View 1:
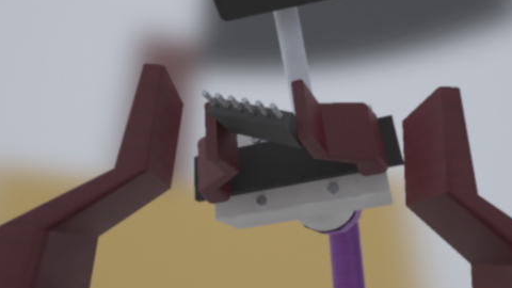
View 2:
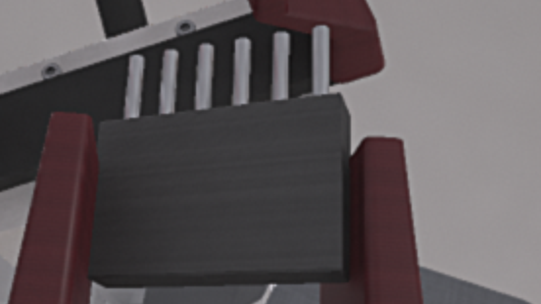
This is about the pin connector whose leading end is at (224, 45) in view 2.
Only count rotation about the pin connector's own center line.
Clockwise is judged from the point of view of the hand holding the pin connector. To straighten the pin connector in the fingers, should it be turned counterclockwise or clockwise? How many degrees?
Clockwise, 25°
